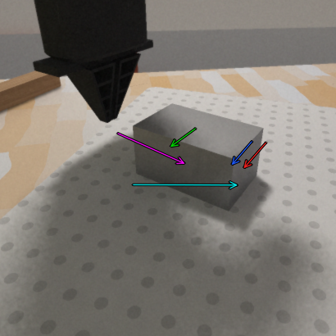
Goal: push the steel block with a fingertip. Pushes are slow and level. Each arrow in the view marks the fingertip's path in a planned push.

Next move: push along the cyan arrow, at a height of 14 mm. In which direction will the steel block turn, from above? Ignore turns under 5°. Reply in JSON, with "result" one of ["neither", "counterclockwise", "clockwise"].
{"result": "counterclockwise"}
